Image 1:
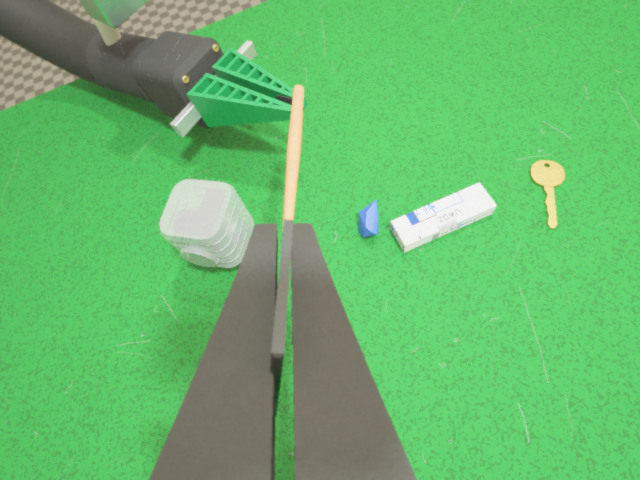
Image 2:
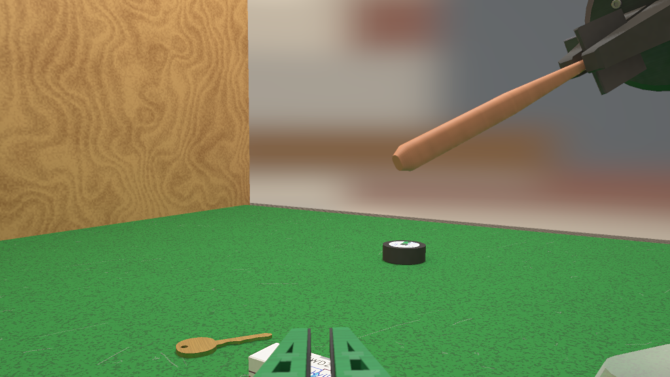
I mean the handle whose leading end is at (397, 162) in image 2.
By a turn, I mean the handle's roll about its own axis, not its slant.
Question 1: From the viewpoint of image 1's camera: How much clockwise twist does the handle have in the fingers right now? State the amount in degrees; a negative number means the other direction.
5
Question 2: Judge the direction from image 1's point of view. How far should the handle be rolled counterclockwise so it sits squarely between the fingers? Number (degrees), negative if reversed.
5
